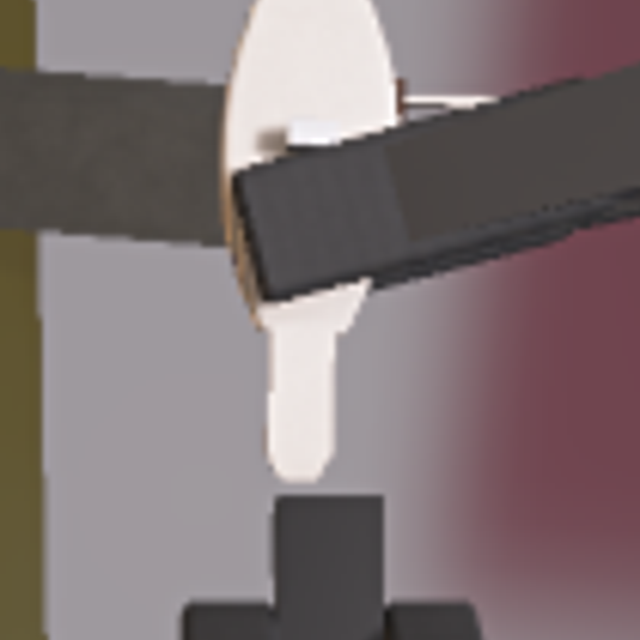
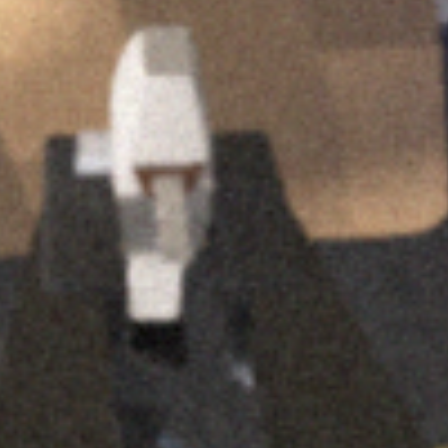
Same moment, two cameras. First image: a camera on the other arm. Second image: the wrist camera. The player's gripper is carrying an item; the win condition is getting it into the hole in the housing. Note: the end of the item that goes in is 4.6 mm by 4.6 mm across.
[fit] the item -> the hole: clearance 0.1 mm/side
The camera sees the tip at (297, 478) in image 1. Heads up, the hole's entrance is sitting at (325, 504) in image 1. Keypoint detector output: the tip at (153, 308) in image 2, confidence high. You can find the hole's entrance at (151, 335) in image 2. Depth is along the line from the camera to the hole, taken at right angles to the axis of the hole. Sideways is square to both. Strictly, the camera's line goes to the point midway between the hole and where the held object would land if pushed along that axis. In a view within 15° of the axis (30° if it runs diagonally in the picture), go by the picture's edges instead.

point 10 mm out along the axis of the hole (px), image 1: (324, 374)
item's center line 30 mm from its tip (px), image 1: (309, 73)
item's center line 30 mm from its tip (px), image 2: (163, 108)
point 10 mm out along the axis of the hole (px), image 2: (175, 275)
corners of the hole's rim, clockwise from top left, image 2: (127, 314), (171, 319), (175, 357), (130, 352)
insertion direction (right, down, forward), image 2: [-0.19, 0.74, 0.65]
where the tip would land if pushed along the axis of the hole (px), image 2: (148, 319)
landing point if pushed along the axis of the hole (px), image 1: (297, 504)
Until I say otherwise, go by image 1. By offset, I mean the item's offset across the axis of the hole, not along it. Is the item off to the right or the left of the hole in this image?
The left
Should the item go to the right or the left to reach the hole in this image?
The right
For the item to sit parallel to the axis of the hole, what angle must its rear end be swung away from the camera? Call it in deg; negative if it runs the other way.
12
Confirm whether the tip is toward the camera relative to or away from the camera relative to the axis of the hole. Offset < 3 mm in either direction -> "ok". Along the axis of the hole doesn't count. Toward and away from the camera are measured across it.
ok
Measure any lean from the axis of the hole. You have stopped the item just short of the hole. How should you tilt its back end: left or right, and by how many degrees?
Left, 2°
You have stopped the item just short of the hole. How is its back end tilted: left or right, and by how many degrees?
Right, 2°
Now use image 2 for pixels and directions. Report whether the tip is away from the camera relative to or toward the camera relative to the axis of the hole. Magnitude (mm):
away, 1.9 mm
